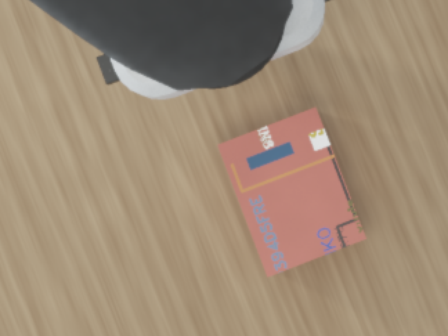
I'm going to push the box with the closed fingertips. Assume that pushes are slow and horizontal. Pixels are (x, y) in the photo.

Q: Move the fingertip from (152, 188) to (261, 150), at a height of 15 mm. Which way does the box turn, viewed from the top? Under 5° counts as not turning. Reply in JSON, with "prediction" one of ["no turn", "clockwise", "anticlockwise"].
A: {"prediction": "clockwise"}
